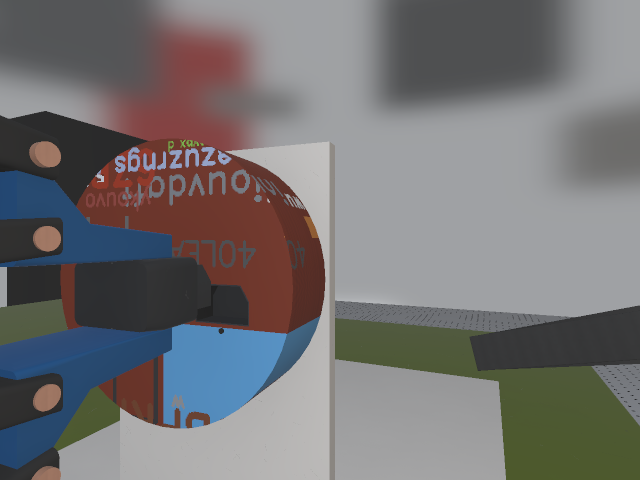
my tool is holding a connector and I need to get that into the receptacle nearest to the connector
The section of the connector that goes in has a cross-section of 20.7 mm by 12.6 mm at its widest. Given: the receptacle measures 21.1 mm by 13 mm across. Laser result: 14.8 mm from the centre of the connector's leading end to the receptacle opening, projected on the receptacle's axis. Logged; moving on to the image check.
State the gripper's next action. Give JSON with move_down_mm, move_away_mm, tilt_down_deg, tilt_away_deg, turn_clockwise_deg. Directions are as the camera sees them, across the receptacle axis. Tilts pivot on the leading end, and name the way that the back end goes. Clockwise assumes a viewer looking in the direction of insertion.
{"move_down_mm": 9.3, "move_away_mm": -1.9, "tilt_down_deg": 0, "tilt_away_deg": 0, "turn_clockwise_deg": 0}
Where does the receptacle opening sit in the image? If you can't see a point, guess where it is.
(221, 304)
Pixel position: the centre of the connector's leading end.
(183, 283)
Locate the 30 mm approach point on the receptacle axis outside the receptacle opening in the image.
(157, 321)
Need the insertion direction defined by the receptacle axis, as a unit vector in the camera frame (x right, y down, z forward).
[0.35, 0.00, 0.94]
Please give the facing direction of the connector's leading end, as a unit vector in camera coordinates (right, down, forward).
[0.34, 0.00, 0.94]
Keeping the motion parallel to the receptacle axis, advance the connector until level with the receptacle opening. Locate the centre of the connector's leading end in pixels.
(212, 279)
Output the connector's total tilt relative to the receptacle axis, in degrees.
0°
